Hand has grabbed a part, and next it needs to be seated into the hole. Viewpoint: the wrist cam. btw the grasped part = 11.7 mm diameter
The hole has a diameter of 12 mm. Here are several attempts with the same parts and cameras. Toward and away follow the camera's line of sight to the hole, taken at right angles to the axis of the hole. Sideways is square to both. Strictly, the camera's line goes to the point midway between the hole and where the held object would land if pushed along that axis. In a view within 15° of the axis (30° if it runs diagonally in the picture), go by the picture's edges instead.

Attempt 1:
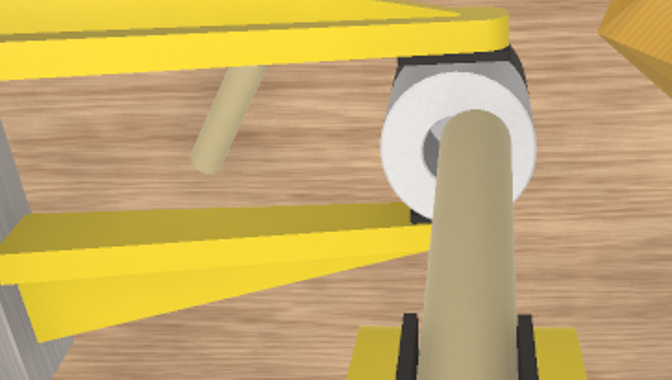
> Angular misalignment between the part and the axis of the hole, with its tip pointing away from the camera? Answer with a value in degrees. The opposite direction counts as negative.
-6
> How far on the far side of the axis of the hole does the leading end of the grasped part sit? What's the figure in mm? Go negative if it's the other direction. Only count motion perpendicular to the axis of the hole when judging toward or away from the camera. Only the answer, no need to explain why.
-3
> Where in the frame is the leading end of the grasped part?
(475, 143)

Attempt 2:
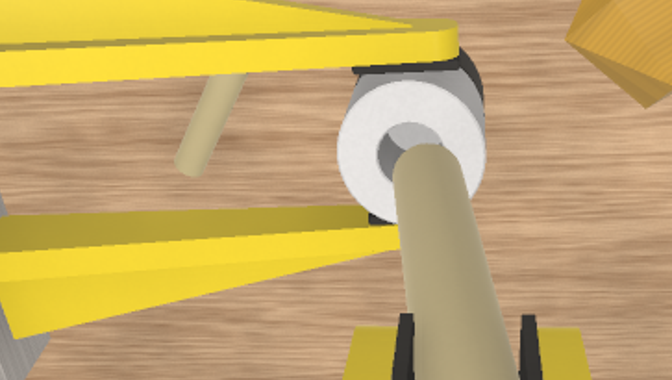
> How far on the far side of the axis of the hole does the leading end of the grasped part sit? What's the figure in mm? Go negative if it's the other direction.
-1
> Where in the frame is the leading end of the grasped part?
(427, 177)

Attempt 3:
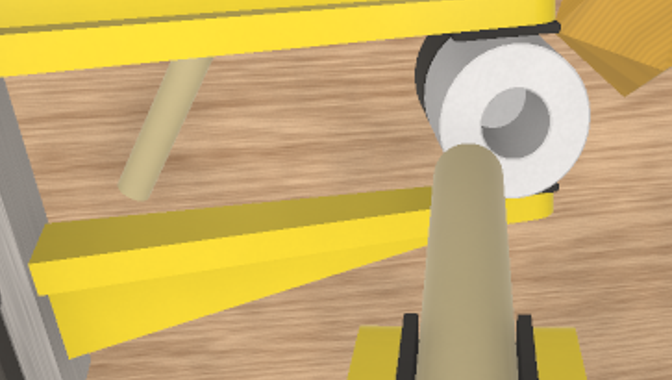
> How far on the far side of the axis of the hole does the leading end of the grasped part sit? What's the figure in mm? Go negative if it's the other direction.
1
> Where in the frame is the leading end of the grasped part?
(468, 177)

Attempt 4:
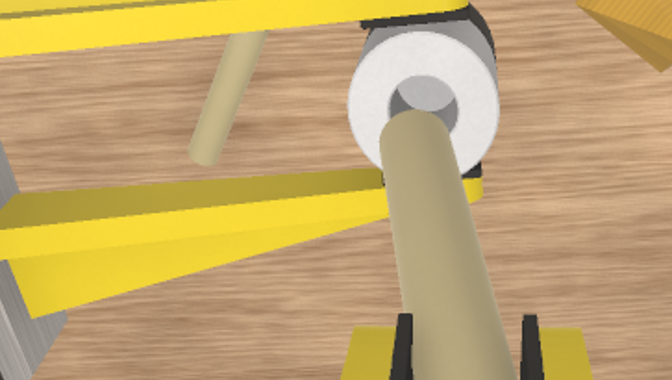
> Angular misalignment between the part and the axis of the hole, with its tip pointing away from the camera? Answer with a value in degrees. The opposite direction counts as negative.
-5
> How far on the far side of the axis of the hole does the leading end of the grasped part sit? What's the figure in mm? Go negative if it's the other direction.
1
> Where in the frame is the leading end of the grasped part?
(414, 144)

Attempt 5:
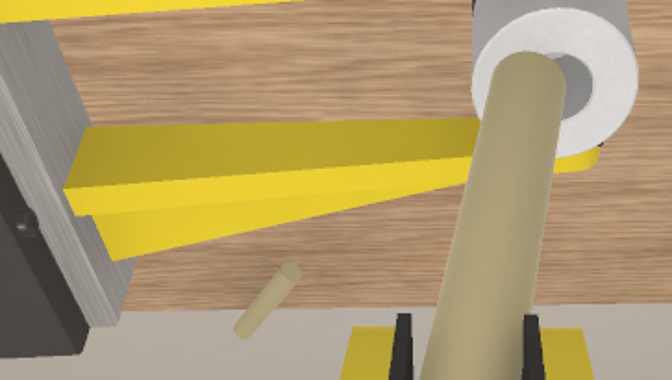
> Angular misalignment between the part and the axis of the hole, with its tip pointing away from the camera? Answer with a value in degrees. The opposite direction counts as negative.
-1
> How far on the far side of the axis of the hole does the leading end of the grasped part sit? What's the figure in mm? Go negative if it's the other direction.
-2
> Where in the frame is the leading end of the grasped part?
(528, 85)

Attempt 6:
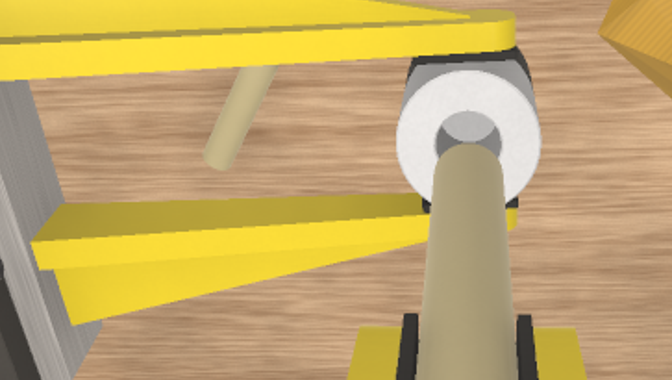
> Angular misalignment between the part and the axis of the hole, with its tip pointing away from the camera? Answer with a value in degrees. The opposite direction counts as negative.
0
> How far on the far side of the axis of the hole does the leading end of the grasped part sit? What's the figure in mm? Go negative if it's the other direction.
0
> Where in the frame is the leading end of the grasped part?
(468, 177)

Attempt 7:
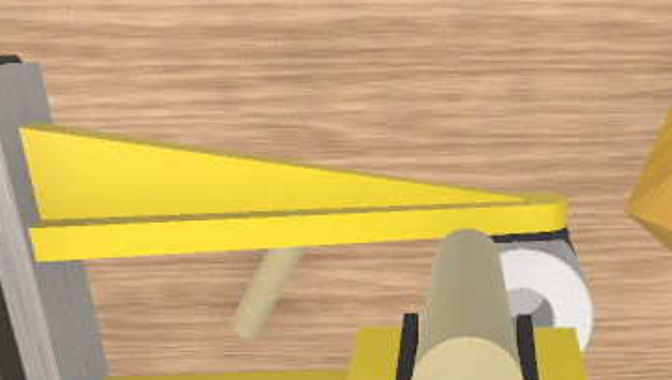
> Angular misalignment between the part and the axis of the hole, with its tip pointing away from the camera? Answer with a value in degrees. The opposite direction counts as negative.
6
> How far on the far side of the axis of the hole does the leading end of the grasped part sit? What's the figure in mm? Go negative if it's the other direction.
-12
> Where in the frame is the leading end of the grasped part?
(467, 262)

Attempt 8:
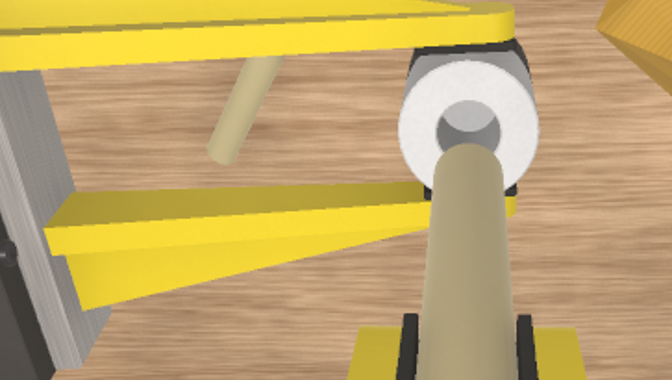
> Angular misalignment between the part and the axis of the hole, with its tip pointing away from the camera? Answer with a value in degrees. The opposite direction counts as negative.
0
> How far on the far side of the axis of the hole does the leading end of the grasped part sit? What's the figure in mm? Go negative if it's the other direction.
0
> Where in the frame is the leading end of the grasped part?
(468, 177)
